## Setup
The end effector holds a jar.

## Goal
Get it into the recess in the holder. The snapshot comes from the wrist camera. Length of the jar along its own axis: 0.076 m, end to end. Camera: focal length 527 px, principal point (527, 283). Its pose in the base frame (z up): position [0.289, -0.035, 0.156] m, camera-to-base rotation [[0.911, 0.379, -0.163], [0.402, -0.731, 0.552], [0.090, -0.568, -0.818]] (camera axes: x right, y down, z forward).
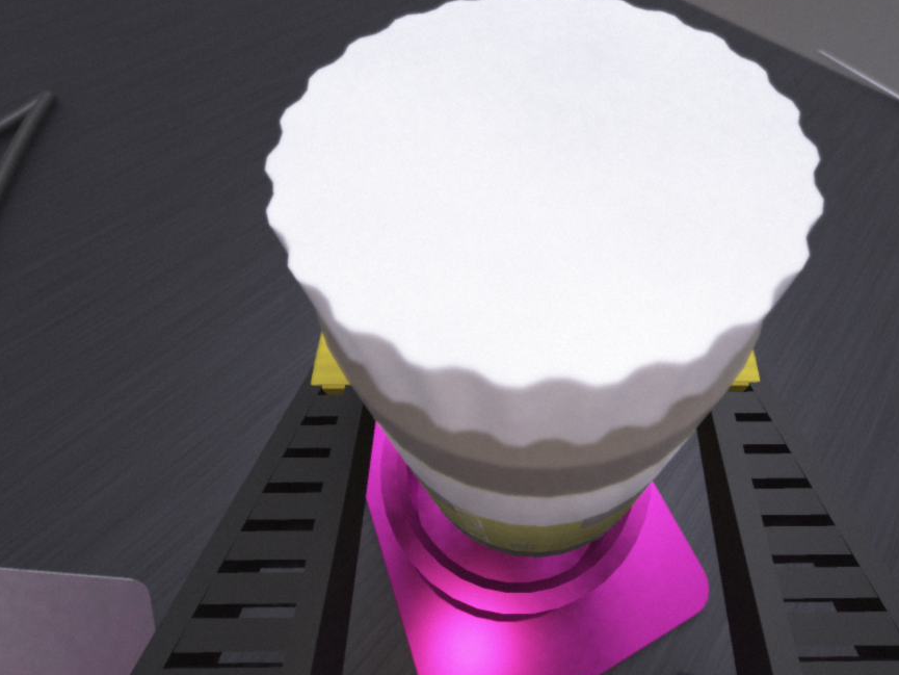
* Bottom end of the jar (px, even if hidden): (533, 431)
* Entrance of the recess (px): (518, 455)
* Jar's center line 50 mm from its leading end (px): (537, 300)

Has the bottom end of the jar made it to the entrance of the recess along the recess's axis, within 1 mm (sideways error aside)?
No
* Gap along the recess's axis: 15.0 mm
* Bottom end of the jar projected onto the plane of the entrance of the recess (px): (526, 454)

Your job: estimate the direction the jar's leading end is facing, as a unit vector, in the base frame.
[0.07, 0.06, -1.00]

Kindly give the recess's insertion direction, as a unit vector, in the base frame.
[0.00, 0.00, -1.00]

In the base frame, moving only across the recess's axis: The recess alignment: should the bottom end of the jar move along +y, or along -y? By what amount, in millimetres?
-y, 0.9 mm

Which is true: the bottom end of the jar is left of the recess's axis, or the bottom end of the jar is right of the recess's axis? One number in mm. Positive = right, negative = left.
1.7

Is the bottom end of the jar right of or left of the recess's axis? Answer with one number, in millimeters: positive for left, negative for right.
-1.7

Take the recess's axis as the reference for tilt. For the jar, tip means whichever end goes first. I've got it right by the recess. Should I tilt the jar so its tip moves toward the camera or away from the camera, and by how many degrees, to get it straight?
Tip toward the camera, 3°

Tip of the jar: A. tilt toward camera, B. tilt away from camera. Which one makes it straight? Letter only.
A

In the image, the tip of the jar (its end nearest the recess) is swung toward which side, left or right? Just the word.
right

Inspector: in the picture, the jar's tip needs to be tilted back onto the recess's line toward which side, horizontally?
Left
